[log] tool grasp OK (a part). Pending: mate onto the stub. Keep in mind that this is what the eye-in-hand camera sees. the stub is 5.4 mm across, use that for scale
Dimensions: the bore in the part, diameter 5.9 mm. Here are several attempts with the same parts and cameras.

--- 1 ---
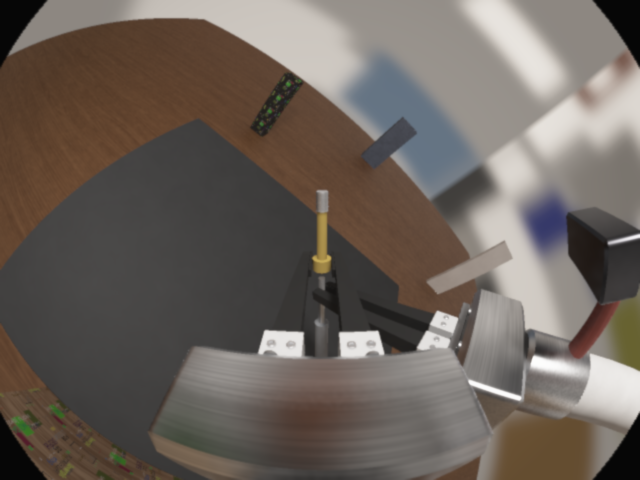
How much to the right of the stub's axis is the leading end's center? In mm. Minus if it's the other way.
0.0
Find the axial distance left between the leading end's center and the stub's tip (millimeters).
8.3 mm

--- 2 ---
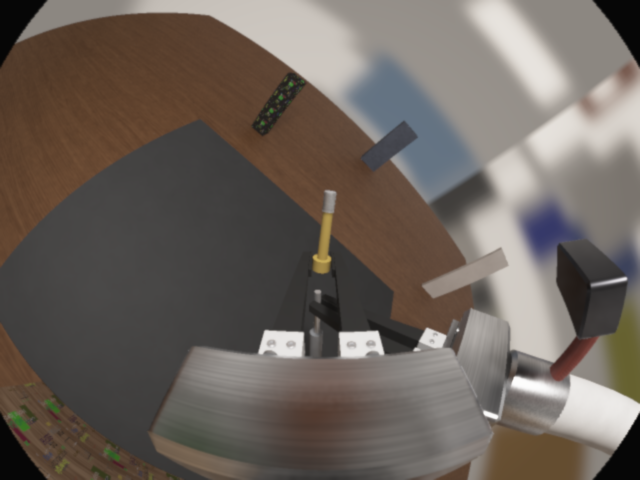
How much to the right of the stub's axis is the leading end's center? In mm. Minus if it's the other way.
1.6
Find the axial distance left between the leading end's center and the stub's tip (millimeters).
22.0 mm

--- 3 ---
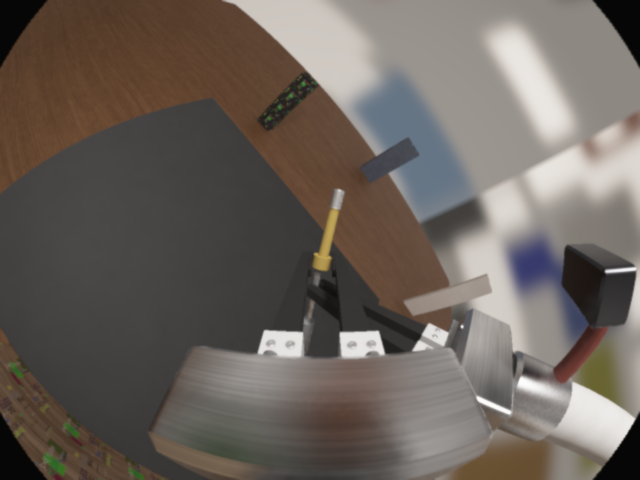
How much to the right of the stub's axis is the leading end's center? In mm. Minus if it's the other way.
1.2
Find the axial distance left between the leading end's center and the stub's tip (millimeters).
5.6 mm

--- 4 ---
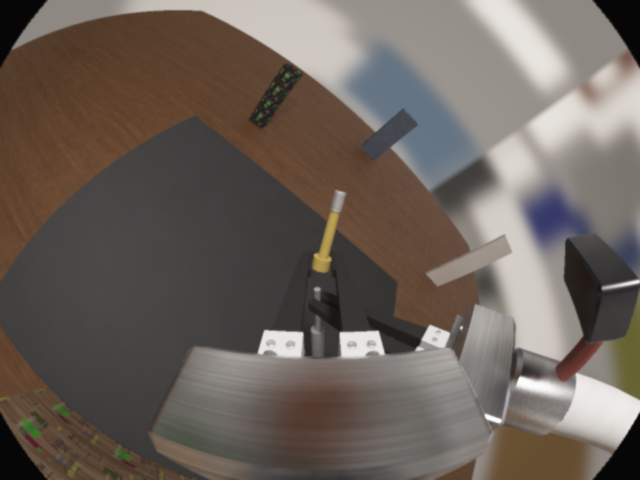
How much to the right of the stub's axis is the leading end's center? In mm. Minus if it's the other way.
2.3
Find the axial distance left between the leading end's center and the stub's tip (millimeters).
18.3 mm

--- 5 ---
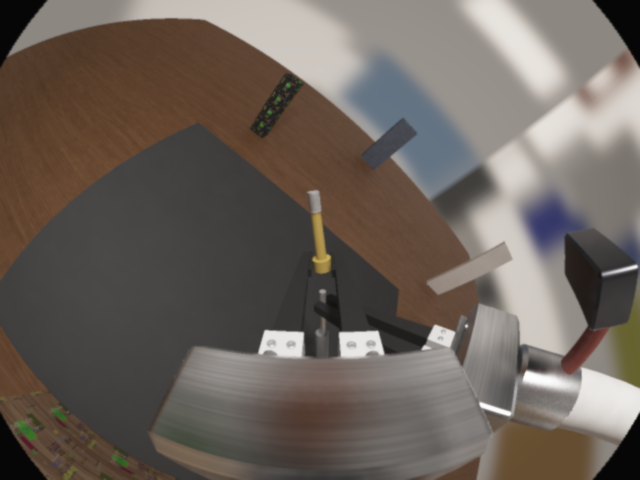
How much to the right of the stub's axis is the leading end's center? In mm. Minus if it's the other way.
-0.1
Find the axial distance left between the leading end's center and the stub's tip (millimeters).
19.8 mm

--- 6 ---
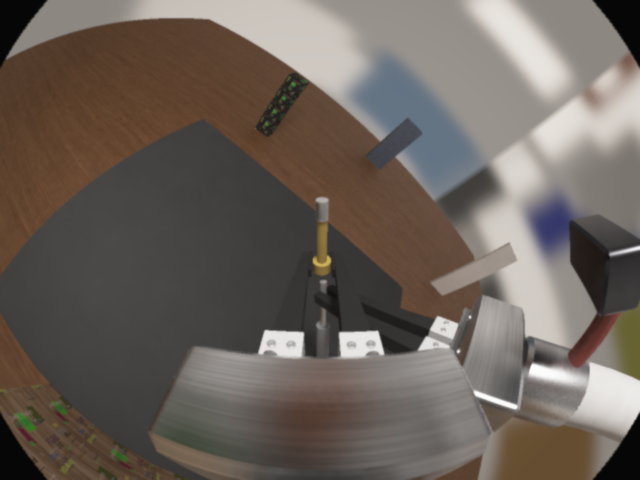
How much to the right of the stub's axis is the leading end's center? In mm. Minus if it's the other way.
-1.4
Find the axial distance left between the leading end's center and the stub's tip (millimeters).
9.7 mm

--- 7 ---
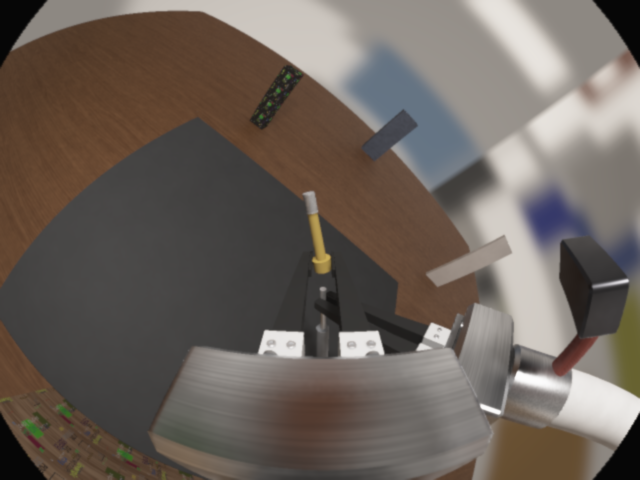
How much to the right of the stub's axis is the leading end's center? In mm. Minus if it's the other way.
0.1
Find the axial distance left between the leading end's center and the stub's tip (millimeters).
20.9 mm

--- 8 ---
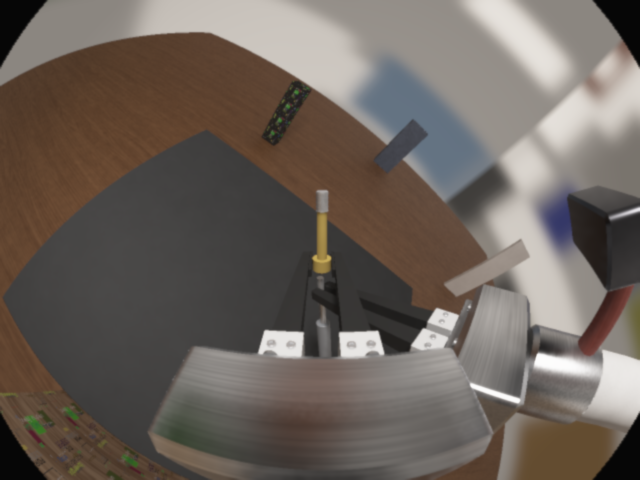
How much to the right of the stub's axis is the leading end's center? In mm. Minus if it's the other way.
1.8
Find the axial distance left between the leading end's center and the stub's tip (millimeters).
8.4 mm
